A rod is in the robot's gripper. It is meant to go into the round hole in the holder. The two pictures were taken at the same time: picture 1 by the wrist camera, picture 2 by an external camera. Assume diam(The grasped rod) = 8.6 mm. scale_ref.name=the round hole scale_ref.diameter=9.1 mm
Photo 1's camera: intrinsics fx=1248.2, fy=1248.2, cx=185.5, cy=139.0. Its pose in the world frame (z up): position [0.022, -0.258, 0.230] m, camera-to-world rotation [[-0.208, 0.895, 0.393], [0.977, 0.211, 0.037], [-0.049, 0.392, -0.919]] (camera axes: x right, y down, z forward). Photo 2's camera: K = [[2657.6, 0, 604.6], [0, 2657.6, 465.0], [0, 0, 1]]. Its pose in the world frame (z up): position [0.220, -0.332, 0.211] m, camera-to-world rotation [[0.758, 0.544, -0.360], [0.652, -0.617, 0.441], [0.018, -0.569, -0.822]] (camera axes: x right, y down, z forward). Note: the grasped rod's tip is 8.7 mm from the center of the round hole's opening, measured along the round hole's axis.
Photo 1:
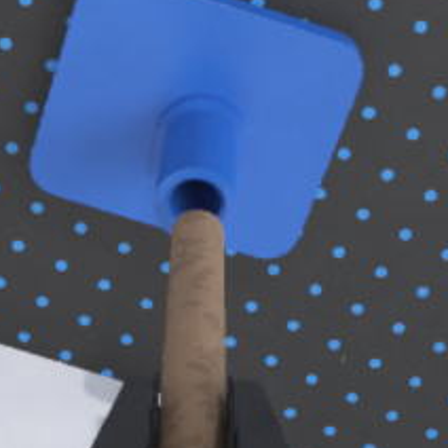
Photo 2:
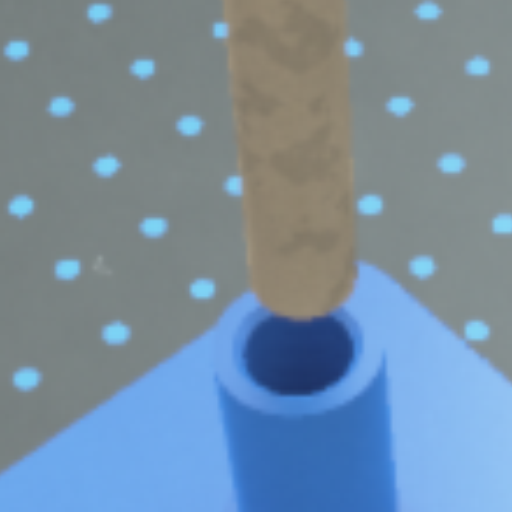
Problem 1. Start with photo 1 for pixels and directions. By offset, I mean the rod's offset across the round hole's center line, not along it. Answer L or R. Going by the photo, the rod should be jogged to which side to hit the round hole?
L
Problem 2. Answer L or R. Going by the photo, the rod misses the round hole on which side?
R
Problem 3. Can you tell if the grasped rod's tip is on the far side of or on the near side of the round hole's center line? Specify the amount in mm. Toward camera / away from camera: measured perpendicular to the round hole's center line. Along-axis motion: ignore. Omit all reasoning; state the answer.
0.7 mm to the far side
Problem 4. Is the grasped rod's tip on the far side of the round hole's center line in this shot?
Yes
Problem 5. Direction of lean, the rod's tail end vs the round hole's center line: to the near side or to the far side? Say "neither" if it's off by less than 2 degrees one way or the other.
neither
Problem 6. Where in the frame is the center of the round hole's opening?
(194, 205)
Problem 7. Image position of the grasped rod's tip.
(197, 233)
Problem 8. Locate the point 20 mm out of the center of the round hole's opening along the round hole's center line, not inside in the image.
(189, 261)
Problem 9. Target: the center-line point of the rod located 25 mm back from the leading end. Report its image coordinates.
(195, 314)
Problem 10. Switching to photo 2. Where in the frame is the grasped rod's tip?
(303, 276)
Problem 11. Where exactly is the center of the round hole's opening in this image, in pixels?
(297, 345)
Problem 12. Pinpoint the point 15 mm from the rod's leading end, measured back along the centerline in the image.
(294, 148)
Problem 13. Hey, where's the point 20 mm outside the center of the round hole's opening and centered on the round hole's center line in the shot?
(277, 186)
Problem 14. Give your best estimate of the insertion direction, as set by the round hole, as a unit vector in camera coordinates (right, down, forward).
[-0.02, 0.57, 0.82]
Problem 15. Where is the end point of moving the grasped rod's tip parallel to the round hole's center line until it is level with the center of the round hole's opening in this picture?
(311, 342)
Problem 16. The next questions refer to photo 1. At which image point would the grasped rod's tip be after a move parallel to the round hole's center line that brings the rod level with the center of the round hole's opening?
(199, 209)
